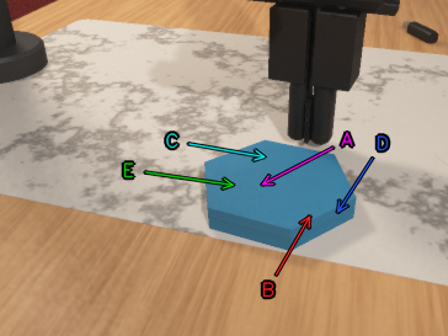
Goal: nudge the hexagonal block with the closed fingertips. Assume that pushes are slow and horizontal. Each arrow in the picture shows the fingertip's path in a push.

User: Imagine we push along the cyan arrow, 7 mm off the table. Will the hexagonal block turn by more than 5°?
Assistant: Yes.
